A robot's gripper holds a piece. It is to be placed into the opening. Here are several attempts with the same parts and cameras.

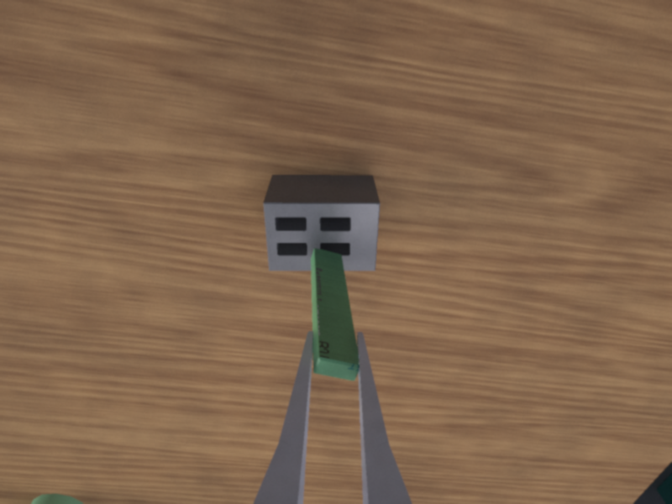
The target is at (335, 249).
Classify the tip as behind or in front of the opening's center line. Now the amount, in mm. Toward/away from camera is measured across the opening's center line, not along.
behind, 3.2 mm
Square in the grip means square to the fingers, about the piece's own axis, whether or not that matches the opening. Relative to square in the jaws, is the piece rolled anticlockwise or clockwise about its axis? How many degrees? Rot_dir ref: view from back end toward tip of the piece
clockwise, 16.7 deg
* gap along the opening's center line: 1.9 mm

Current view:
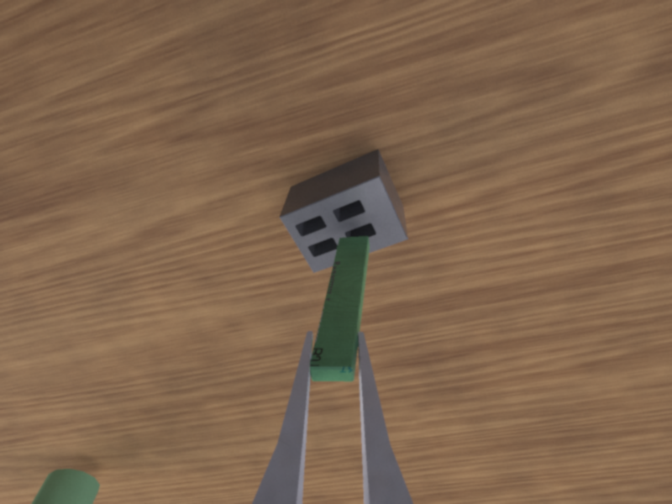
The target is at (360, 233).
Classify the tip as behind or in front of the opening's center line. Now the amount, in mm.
in front, 1.4 mm
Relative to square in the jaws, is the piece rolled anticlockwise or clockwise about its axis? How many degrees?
anticlockwise, 8.5 deg
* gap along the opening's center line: 11.1 mm

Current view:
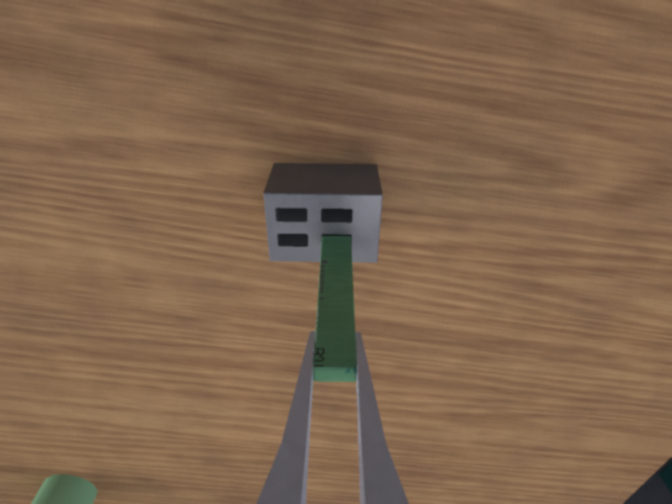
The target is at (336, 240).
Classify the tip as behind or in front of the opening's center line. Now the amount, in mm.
0.0 mm
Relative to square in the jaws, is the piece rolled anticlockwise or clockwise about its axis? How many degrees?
0.0 deg
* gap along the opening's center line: 0.6 mm

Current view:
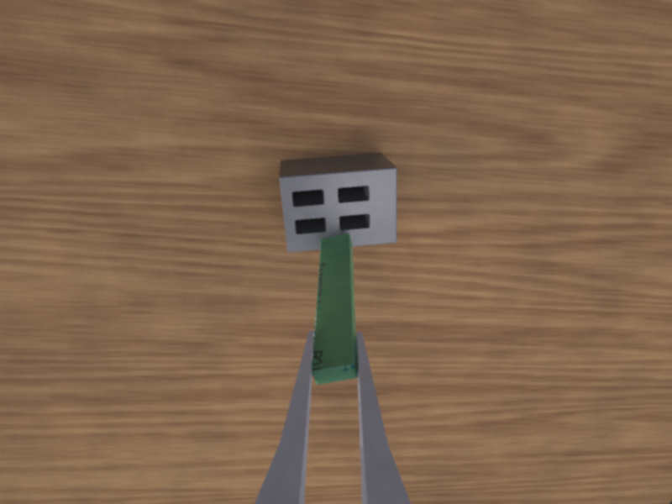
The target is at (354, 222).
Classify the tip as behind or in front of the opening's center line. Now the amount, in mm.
behind, 6.0 mm
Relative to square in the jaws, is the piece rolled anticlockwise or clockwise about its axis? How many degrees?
anticlockwise, 15.5 deg
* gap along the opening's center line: 1.7 mm

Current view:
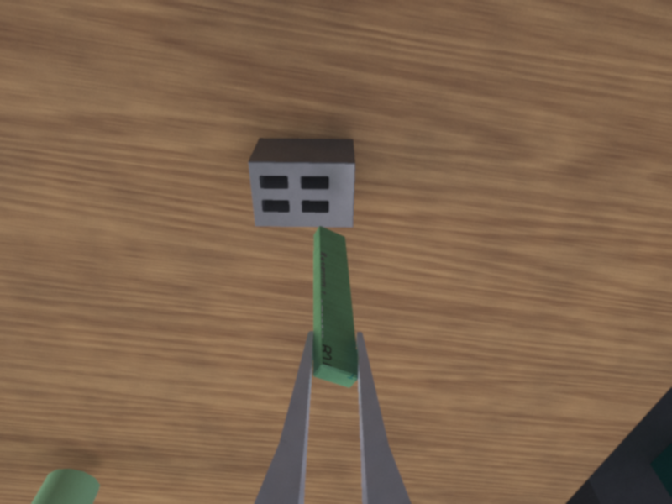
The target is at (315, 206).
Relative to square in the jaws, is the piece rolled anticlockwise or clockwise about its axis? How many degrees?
clockwise, 28.5 deg
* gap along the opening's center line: 30.5 mm
